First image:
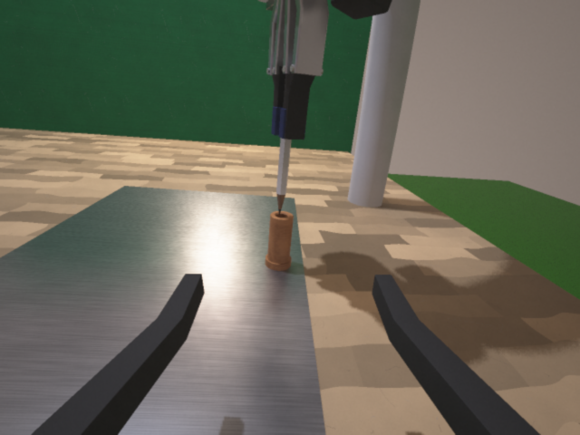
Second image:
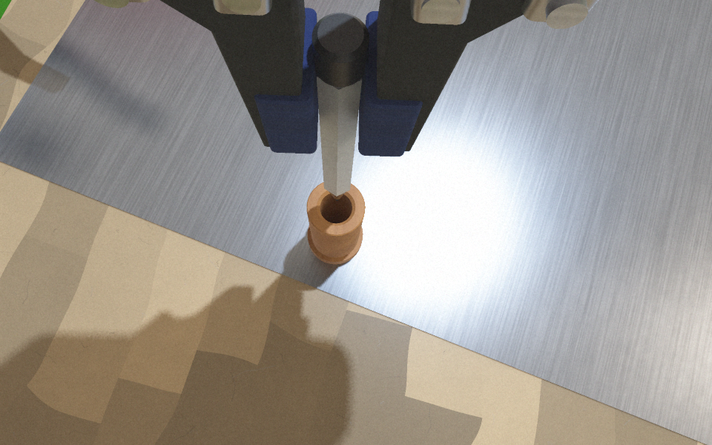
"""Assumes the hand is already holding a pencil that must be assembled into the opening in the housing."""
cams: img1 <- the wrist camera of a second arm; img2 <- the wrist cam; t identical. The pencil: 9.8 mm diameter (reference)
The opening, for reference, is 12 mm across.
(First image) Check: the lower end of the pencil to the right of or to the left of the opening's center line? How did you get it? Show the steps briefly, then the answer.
Lower end at (279, 213), opening at (281, 215)
Gap along the axis ≈ 1.2 mm
Pushed straight in, it lands at (279, 215)
Its miss has a component of 2.6 px to the left
Scale that way ≈ 1.07 px/mm
Offset = 2.6 / 1.07 = 2.4 mm
Final answer: left
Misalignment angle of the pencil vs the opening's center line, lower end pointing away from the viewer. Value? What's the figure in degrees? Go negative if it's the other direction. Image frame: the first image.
0
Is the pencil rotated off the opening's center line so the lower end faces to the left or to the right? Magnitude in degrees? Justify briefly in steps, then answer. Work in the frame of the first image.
Lower end at (279, 213)
50 mm back along its center line: (284, 160)
If it were straight, that would be at (283, 160)
The difference has a component of 0.6 px to the right
At about 1.15 px/mm, that's 0.6 / 1.15 = 0.5 mm
Its top leans asin(0.5 / 50) = 1° that way, so its lower end points to the left
Final answer: left, 1 degree
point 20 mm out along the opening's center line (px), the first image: (283, 194)
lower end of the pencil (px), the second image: (337, 199)
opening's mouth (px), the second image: (336, 206)
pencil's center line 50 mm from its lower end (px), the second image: (338, 146)
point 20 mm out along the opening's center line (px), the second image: (336, 190)
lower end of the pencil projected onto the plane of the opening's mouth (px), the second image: (337, 200)
